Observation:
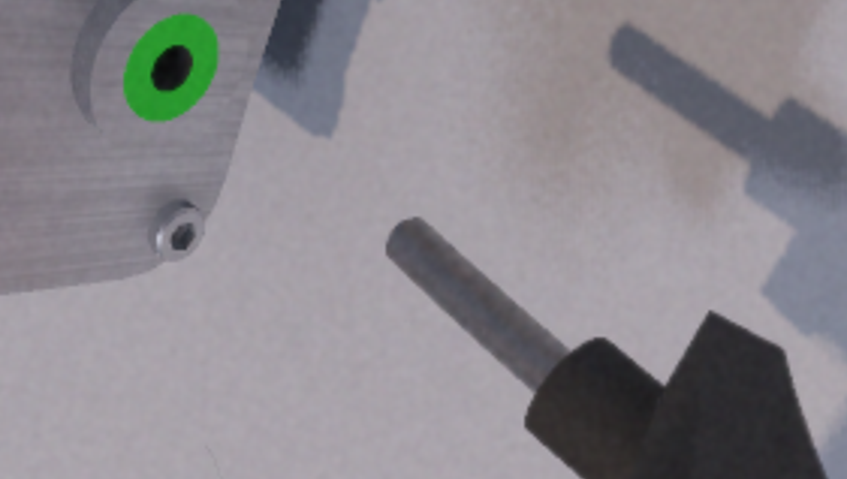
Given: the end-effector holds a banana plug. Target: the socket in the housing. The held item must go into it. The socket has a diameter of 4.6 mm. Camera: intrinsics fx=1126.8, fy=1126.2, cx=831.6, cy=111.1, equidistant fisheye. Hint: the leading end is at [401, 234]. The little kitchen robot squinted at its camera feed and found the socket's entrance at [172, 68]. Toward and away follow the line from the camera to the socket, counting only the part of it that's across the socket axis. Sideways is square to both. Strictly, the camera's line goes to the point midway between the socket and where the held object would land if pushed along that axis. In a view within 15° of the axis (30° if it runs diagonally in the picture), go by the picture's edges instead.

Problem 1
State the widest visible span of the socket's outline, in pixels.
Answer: 51
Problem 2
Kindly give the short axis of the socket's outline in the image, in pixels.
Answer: 37
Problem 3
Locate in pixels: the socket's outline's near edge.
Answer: [157, 56]
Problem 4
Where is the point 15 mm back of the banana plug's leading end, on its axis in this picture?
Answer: [537, 359]
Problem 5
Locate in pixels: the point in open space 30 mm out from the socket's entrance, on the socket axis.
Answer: [390, 241]
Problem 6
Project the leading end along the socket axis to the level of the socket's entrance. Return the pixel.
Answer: [190, 70]
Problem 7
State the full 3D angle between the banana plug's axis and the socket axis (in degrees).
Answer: 6
